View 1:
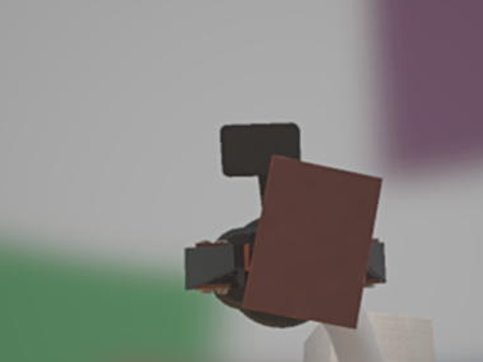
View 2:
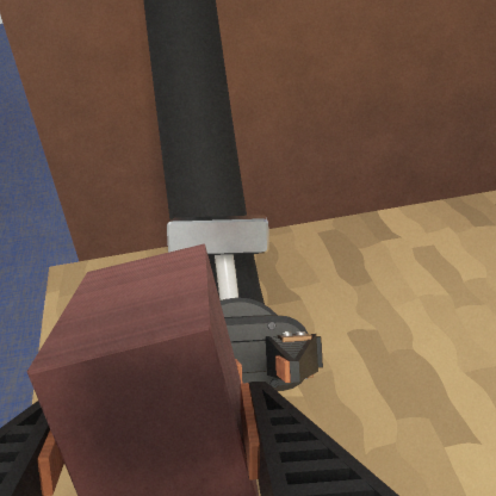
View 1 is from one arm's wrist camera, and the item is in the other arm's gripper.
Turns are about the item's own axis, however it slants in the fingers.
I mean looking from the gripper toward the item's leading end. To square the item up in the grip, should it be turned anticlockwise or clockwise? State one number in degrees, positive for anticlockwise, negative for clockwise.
-13.0
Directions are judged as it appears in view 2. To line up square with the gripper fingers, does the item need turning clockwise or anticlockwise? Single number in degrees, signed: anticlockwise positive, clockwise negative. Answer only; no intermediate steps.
-13.0
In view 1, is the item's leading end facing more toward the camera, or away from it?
toward
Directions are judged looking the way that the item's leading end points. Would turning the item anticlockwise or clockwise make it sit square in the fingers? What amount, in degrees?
13.0° clockwise
